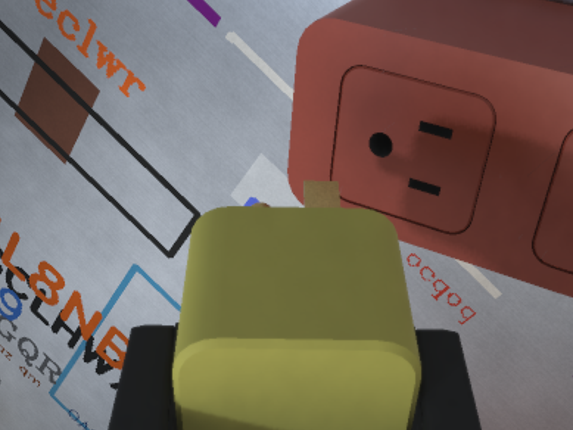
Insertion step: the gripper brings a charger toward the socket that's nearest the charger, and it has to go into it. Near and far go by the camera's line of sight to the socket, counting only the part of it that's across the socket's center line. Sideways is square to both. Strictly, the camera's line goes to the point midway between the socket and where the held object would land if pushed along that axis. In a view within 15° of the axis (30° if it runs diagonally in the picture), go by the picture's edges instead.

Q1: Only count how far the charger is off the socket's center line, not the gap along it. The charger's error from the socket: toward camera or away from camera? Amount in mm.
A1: Away from camera, 9 mm.
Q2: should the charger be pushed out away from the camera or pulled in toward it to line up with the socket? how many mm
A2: pulled in toward the camera, 9 mm
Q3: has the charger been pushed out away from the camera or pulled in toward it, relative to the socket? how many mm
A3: pushed out away from the camera, 9 mm
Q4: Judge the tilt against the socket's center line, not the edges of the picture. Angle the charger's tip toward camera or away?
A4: toward
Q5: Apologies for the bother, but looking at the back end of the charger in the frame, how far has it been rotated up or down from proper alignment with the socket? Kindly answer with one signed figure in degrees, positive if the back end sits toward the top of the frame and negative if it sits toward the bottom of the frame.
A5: -26°
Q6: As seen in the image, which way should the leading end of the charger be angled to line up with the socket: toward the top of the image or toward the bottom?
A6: bottom
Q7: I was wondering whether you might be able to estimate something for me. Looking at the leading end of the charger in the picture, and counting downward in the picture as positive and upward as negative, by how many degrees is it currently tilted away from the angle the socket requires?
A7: -26°
